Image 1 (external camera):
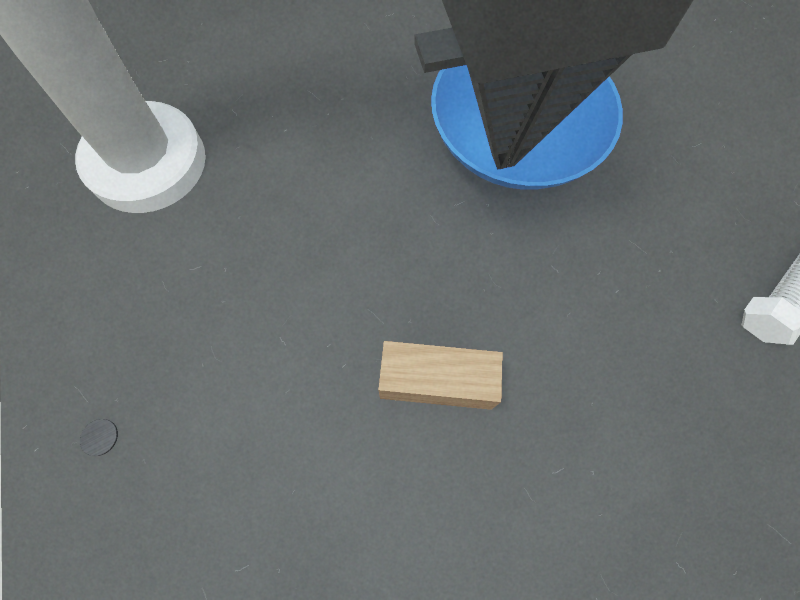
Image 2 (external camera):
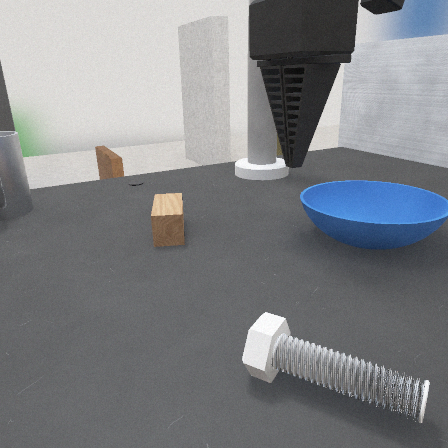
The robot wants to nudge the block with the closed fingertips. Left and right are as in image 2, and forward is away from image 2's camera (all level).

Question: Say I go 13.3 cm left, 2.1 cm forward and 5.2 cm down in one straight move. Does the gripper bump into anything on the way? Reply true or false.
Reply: true
